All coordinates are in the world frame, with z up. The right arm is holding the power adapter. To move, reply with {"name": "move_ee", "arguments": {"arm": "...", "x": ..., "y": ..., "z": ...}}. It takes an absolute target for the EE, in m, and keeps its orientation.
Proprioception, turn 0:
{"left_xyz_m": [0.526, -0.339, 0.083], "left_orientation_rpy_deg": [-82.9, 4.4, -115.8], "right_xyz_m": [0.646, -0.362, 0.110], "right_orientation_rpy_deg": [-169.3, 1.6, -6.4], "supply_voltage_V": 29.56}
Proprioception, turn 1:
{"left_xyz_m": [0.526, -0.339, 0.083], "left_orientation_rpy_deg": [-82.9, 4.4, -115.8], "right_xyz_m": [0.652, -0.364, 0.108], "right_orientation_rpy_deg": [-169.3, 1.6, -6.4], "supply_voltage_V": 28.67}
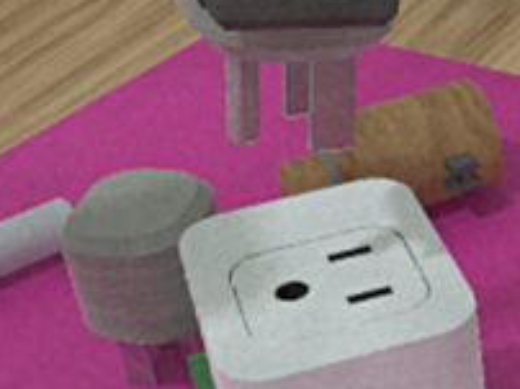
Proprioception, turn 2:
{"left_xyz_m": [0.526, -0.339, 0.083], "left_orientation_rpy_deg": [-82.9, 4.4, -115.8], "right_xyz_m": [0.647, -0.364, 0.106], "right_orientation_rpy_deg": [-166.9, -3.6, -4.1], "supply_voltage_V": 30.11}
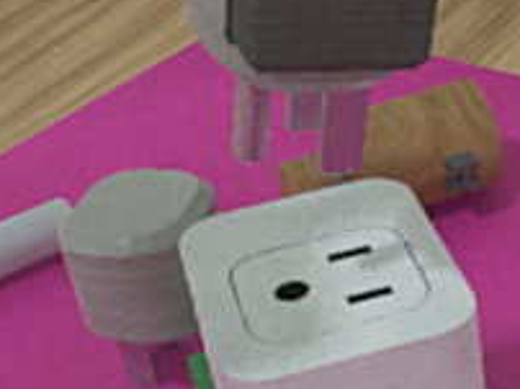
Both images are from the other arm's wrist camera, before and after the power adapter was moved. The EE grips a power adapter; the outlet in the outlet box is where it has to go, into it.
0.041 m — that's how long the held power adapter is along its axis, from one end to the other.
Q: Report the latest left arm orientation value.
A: [-82.9, 4.4, -115.8]
